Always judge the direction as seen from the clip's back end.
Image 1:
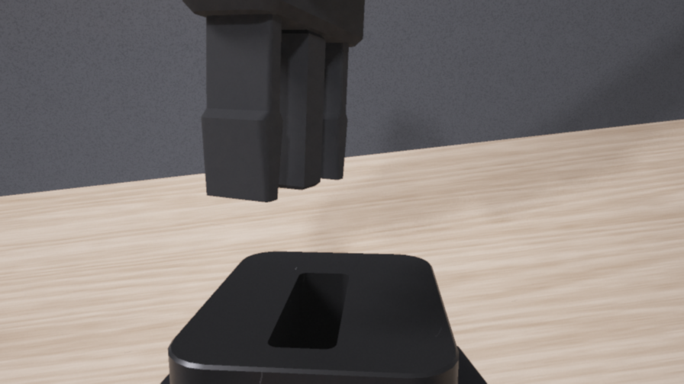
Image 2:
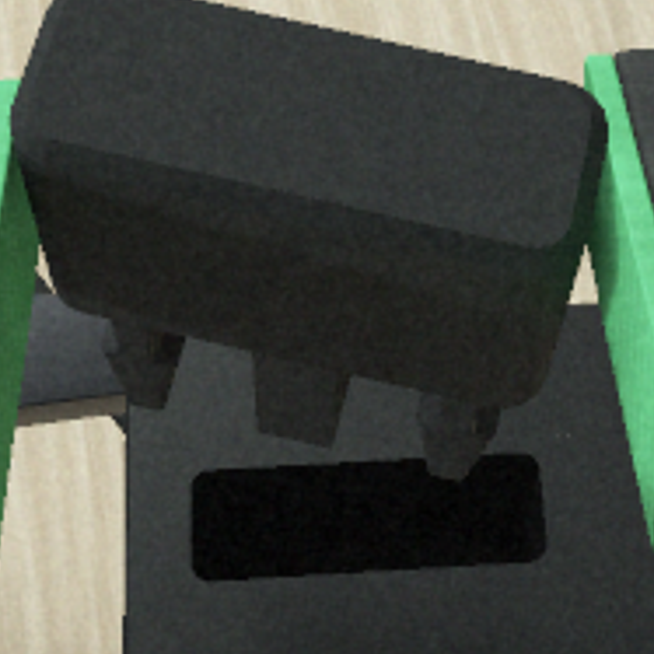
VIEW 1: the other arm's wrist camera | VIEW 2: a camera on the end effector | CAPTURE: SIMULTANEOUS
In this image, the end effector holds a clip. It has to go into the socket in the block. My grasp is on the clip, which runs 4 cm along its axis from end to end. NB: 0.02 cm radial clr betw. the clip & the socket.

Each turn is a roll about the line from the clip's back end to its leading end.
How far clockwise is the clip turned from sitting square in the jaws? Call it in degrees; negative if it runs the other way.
16
